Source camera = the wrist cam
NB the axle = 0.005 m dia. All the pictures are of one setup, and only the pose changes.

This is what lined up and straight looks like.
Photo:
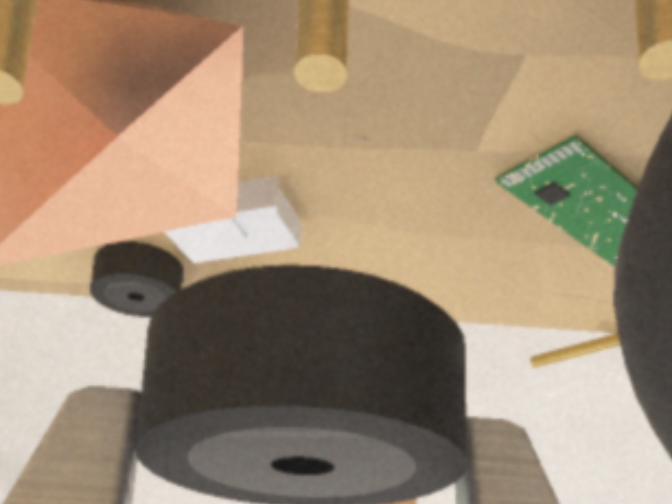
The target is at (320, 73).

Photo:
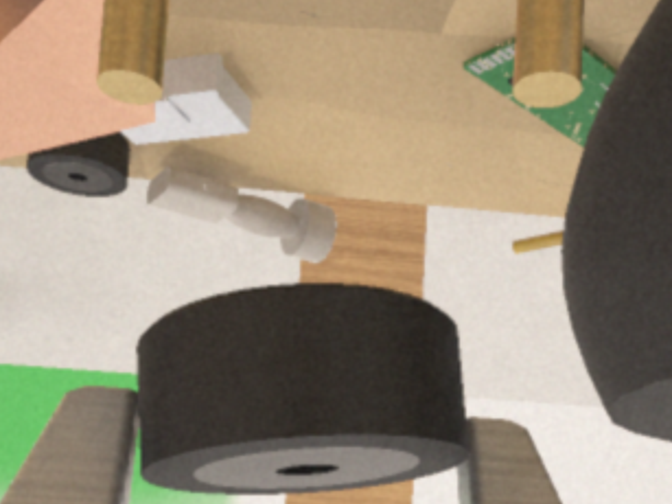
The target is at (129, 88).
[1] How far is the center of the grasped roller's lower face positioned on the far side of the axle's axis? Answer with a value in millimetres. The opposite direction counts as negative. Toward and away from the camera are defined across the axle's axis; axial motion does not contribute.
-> 5.3
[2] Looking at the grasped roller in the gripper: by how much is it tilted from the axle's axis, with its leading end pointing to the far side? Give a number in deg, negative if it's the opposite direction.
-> 5
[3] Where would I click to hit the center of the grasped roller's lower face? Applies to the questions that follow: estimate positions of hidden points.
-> (299, 339)
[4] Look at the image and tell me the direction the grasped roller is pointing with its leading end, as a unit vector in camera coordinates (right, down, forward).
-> [-0.07, -0.99, 0.16]

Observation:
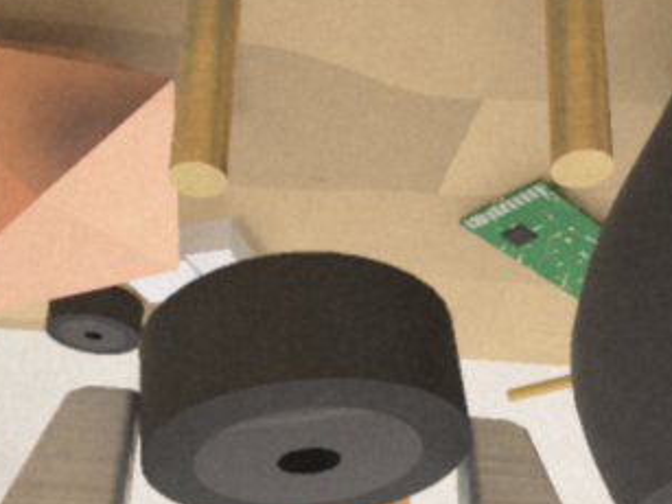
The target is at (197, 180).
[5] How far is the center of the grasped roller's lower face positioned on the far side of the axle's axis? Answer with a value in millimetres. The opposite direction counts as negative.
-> 4.0
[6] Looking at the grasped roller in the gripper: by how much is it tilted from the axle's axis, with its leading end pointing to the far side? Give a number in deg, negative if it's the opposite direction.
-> 7
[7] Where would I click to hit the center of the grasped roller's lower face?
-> (298, 343)
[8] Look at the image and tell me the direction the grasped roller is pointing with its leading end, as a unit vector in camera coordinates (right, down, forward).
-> [-0.11, -0.91, 0.39]

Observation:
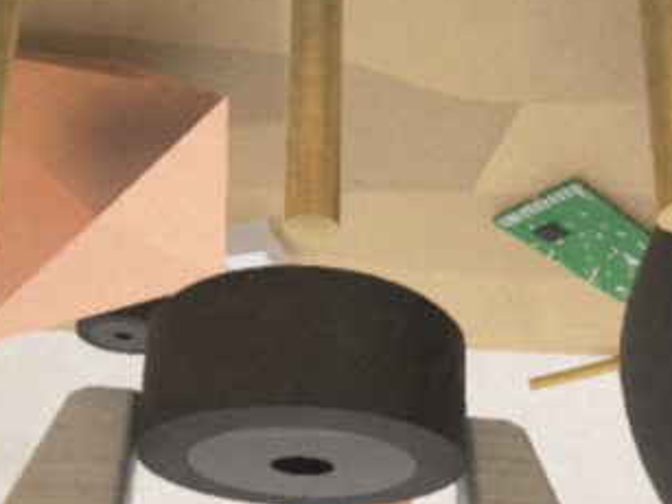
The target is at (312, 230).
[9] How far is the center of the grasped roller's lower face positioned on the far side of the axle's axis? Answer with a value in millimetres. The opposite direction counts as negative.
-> 1.3
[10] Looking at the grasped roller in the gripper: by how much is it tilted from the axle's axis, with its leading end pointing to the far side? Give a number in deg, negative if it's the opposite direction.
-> 1
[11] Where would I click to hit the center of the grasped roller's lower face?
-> (308, 341)
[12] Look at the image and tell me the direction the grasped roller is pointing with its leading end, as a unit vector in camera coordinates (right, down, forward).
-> [0.03, -0.96, 0.29]

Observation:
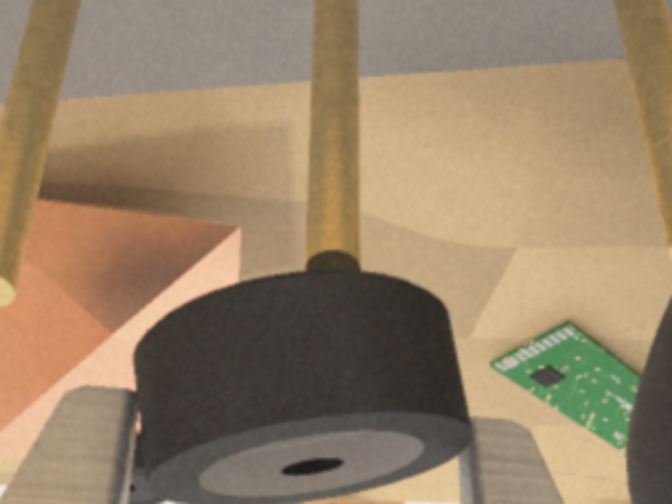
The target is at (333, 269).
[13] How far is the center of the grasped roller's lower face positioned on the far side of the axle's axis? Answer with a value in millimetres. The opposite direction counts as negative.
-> 0.2
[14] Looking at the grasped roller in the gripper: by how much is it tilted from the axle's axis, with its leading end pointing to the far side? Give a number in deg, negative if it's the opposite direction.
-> -14
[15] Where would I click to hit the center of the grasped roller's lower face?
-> (292, 340)
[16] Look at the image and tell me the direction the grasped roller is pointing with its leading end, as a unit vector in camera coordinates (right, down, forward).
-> [-0.16, -0.96, 0.22]

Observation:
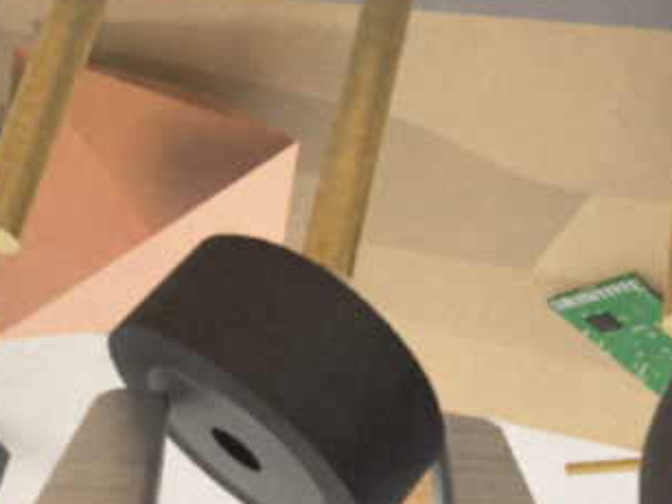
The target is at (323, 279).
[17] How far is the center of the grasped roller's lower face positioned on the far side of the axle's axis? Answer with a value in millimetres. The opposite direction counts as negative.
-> -0.9
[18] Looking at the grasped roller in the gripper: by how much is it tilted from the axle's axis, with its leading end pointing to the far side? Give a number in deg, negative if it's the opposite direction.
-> 1
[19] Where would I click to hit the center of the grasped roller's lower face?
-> (319, 354)
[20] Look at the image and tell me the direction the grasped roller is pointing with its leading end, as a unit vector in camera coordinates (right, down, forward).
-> [0.59, -0.74, 0.33]

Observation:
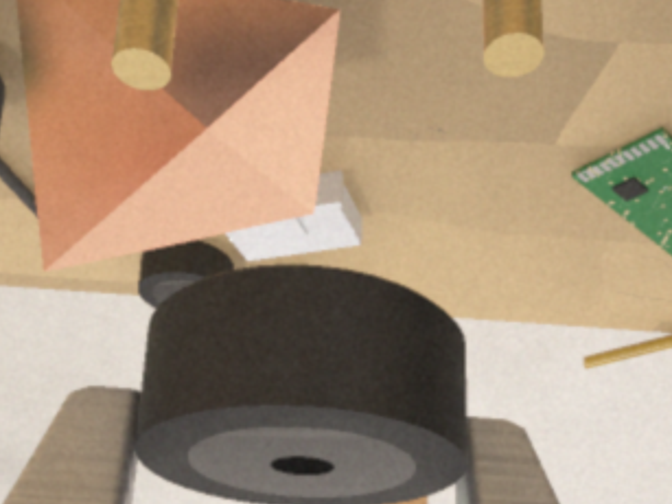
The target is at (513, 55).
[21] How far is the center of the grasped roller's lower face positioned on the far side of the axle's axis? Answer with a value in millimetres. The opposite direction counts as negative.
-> 7.5
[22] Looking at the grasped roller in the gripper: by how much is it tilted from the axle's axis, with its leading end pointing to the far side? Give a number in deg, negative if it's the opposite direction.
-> 0
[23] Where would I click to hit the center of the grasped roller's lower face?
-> (308, 341)
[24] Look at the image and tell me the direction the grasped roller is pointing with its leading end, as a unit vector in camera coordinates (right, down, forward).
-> [0.03, -0.96, 0.29]

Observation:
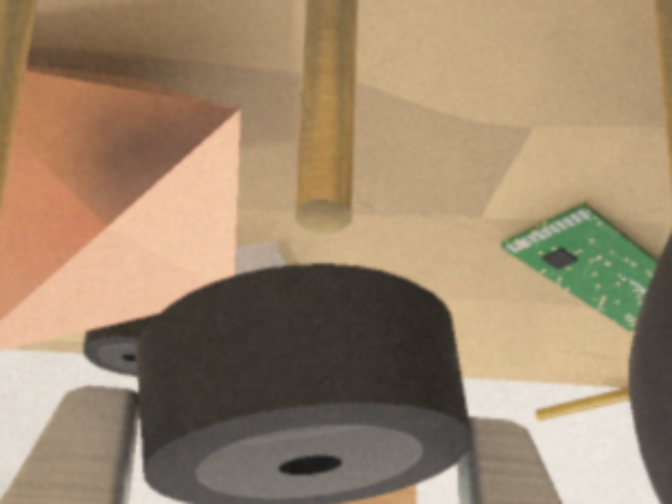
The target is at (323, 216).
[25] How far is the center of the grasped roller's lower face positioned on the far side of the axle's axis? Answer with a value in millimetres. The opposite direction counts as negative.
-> 2.9
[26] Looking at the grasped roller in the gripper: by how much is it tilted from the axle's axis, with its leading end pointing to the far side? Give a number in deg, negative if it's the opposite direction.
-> -1
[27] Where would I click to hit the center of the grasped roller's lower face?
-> (296, 340)
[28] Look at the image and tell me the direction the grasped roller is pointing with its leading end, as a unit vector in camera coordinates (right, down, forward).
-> [-0.12, -0.95, 0.28]
